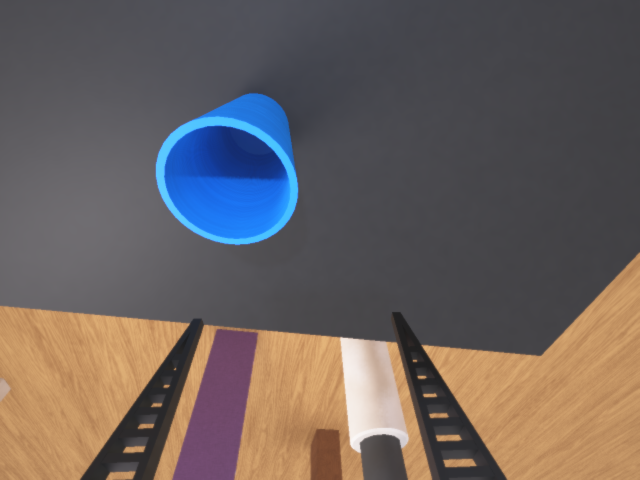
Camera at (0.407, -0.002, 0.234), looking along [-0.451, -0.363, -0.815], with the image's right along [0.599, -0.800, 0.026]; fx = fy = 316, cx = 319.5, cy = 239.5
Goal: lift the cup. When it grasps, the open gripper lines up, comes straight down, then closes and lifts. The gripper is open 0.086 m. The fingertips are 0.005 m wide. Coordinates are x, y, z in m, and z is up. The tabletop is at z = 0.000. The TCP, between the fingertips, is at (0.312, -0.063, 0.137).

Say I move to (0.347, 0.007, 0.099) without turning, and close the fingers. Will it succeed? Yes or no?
No
